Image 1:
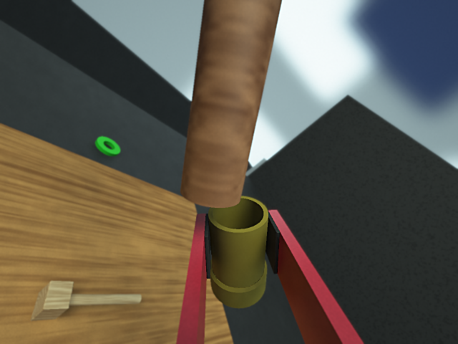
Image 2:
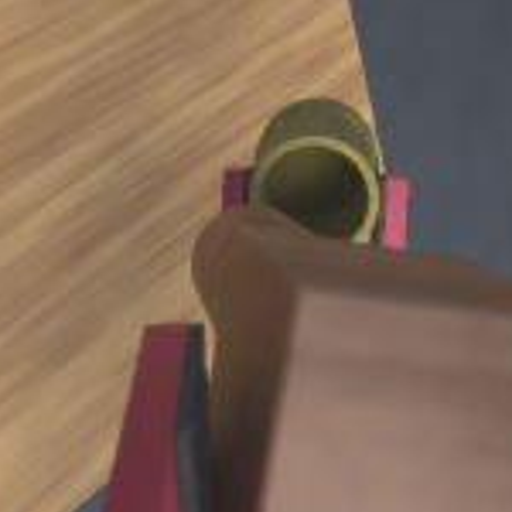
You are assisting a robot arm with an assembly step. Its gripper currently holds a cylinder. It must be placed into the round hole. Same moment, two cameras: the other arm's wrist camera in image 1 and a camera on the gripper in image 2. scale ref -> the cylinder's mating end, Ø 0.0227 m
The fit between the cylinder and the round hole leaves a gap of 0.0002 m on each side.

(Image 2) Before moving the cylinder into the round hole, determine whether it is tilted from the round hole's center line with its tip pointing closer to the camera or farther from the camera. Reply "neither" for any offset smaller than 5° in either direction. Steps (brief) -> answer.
Tip at (250, 263)
50 mm back along its center line: (298, 319)
If it were straight, that would be at (220, 372)
The difference has a component of 60.2 px closer to the camera
At about 6.74 px/mm, that's 60.2 / 6.74 = 8.9 mm
Its back end leans asin(8.9 / 50) = 10° that way, so its tip points farther from the camera
So: Farther
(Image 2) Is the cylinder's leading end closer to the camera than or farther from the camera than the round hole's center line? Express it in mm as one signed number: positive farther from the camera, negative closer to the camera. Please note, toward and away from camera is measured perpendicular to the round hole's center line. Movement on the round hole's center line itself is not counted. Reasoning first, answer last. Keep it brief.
Image 2: tip at (250, 263), round hole at (313, 200)
Image 1: tip at (210, 193), round hole at (238, 211)
Let g be the gap along the axis, d the offset away from image 2's camera, and s the offset to the right in image 2
s ≈ -10.2 mm
In image 2 it looks 12.9 mm out along the axis: 0.24 g + 0.96 d + 0.1 s = 12.9
In image 1 it looks 6.6 mm out along the axis: 0.8 g - 0.6 d = 6.6
Solving: g = 16.1 mm, d = 10.5 mm
So: 10.5
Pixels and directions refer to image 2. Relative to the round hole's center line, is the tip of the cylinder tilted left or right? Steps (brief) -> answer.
Tip at (250, 263)
50 mm back along its center line: (298, 319)
If it were straight, that would be at (220, 372)
The difference has a component of 67.0 px right
At about 7.07 px/mm, that's 67.0 / 7.07 = 9.5 mm
Its back end leans asin(9.5 / 50) = 11° that way, so its tip points left
So: Left
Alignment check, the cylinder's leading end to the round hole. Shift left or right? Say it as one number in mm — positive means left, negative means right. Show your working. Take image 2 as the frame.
Tip at (250, 263), round hole at (313, 200)
Gap along the axis ≈ 15.9 mm
Pushed straight in, it lands at (256, 239)
Its miss has a component of 49.1 px left
Scale that way ≈ 4.82 px/mm
Offset = 49.1 / 4.82 = 10.2 mm
So: -10.2
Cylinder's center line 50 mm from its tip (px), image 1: (235, 46)
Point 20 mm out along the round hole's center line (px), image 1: (238, 172)
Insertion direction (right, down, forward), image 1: [0.02, 0.90, 0.43]
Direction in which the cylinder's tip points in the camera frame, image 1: [-0.18, 0.95, 0.27]
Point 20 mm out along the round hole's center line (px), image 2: (311, 226)
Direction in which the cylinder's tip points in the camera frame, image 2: [-0.23, 0.00, 0.97]
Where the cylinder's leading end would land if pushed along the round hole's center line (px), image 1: (213, 226)
